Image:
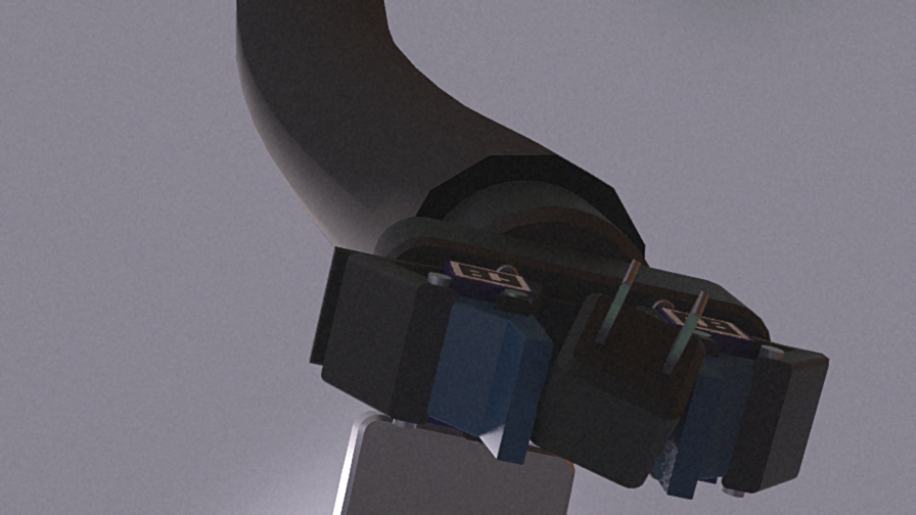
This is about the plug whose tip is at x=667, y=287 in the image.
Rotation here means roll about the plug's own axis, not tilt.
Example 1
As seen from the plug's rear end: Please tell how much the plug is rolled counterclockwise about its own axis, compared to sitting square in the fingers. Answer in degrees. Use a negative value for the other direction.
17

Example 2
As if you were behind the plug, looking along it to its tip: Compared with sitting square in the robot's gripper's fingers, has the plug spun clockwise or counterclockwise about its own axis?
Counterclockwise

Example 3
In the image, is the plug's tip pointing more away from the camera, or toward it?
Toward

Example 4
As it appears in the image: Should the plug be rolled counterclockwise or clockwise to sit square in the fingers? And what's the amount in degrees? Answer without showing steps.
17° counterclockwise
